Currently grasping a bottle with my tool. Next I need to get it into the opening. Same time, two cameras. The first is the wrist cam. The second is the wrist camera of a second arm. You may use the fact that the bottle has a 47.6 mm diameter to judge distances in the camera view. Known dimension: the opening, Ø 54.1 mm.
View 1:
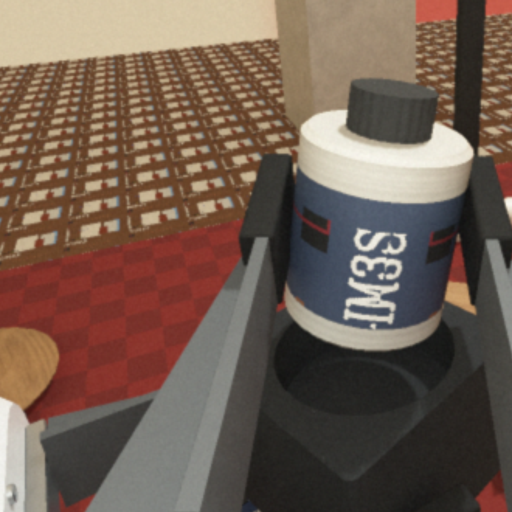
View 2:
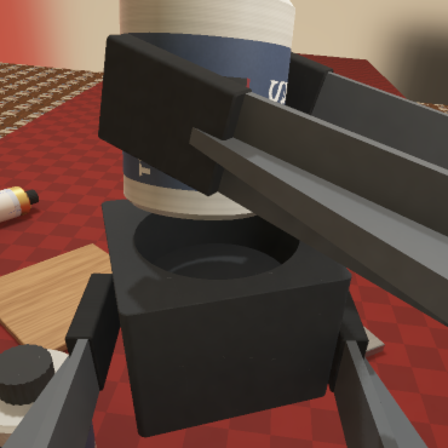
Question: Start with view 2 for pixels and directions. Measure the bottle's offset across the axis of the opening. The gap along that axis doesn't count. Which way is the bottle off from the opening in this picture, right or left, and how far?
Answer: Left, 5.7 mm
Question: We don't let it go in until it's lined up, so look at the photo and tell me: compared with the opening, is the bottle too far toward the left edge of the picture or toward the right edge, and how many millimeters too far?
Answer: Toward the left edge, 5.7 mm
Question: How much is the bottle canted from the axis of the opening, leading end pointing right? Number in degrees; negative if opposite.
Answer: -4
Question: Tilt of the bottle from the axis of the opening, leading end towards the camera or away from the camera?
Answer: Towards
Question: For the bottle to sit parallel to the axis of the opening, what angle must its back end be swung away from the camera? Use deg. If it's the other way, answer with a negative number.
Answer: -12
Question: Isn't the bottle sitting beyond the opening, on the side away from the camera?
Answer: Yes
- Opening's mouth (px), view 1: (364, 346)
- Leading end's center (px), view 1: (362, 306)
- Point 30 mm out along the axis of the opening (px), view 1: (355, 259)
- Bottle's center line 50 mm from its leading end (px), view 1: (385, 151)
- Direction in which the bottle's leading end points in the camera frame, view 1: [-0.14, 0.94, 0.33]
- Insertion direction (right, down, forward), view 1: [0.07, 0.92, 0.38]
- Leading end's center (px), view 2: (199, 201)
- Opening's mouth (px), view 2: (217, 232)
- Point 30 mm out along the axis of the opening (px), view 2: (217, 141)
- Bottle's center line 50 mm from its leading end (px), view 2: (207, 21)
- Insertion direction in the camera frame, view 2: [-0.01, 0.81, 0.59]
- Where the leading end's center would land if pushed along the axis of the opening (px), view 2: (199, 227)
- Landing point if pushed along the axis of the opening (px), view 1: (365, 331)
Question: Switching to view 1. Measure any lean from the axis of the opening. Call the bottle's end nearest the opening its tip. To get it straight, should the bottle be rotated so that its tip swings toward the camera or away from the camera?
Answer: Away from the camera
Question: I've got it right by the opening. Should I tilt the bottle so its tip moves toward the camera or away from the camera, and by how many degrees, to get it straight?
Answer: Tip away from the camera, 2°
